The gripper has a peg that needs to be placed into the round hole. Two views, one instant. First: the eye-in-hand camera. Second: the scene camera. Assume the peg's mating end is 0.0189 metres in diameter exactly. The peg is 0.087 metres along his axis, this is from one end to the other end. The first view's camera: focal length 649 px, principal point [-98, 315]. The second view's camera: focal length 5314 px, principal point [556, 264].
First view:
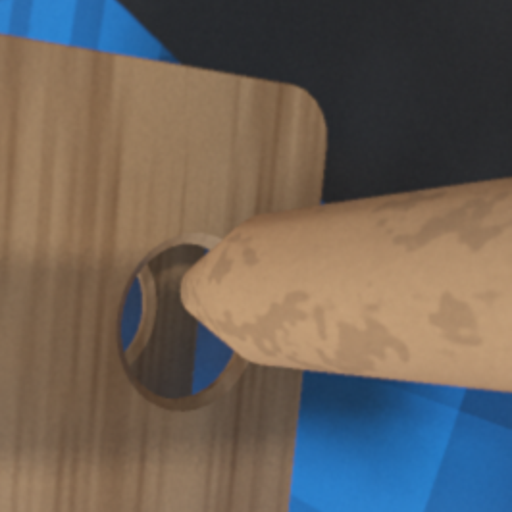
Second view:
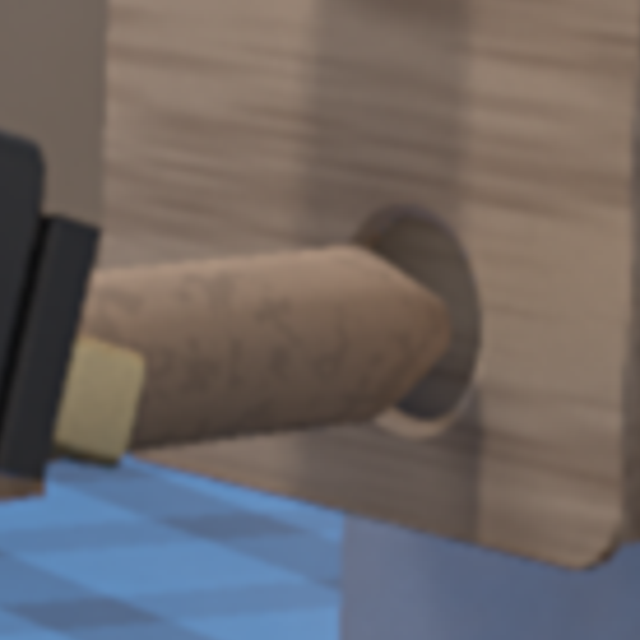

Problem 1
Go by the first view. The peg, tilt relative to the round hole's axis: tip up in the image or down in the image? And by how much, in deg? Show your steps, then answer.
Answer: Tip at [201, 290]
30 mm back along its center line: [438, 286]
If it were straight, that would be at [436, 311]
The difference has a component of 24.6 px up in the image
At about 10.36 px/mm, that's 24.6 / 10.36 = 2.4 mm
Its rear end leans asin(2.4 / 30) = 5° that way, so its tip points down in the image
Answer: down, 5 deg
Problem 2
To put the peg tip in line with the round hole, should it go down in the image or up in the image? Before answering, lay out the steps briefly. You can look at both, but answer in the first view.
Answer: Tip at [201, 290], round hole at [191, 323]
Gap along the axis ≈ 1.4 mm
Pushed straight in, it lands at [193, 289]
Its miss has a component of 33.5 px up in the image
Scale that way ≈ 7.01 px/mm
Offset = 33.5 / 7.01 = 4.8 mm
Answer: down
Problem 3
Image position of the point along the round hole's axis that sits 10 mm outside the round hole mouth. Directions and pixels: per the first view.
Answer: [249, 332]
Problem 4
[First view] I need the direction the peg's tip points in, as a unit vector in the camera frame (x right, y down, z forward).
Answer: [-0.34, -0.02, 0.94]
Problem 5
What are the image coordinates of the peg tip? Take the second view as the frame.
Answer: [427, 326]
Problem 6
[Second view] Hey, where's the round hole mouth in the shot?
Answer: [408, 320]
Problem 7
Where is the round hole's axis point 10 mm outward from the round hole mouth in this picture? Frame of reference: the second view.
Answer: [337, 327]
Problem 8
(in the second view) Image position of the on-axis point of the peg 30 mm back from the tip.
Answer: [223, 350]
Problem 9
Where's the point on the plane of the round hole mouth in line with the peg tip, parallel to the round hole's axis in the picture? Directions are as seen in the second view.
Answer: [436, 326]
